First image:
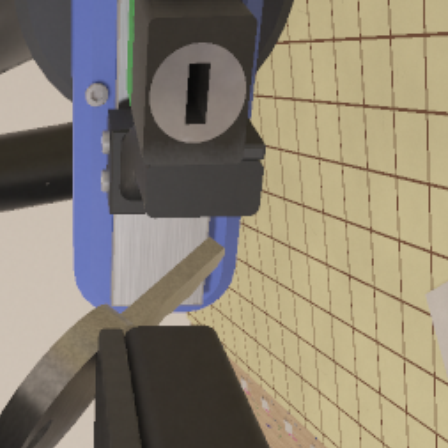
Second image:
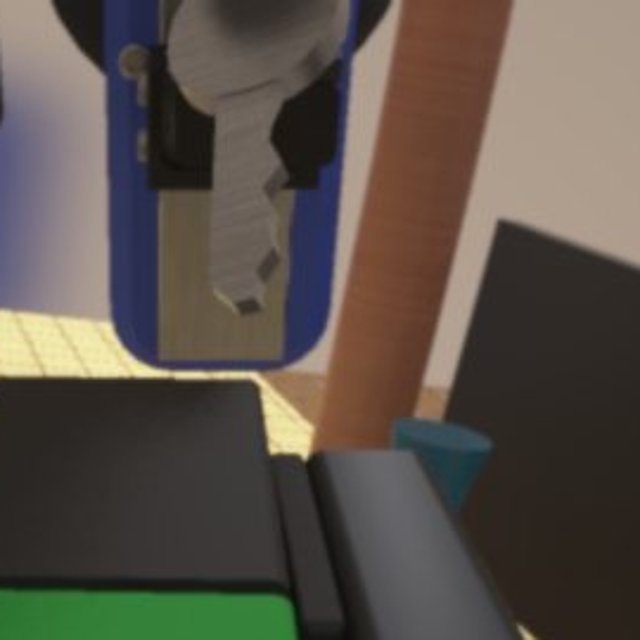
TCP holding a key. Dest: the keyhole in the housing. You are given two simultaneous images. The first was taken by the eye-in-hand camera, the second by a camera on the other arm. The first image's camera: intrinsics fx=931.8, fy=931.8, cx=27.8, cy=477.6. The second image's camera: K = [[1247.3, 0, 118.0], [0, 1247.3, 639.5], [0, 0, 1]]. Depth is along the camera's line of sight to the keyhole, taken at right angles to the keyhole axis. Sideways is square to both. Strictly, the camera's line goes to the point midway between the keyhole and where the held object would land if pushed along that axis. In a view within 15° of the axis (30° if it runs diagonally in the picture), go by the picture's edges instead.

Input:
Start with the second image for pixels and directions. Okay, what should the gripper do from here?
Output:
Tilt the key's back end 4° left and 32° away from the camera, pivoting on its tip. Twist it 25° counterclockwise, as seen from its back end. Shift the key 11.0 mm left. Then guide it straight in.
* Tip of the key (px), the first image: (213, 255)
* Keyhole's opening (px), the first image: (197, 94)
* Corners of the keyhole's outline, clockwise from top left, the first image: (189, 63), (210, 62), (205, 123), (184, 124)
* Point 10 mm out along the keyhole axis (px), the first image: (206, 114)
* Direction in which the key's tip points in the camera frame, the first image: [0.56, -0.54, 0.63]
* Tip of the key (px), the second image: (247, 306)
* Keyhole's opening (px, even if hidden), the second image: (125, 465)
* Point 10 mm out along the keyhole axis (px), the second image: (128, 408)
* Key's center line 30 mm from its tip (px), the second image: (255, 65)
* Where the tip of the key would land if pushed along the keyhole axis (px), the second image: (269, 457)
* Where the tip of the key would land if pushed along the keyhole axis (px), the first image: (185, 171)
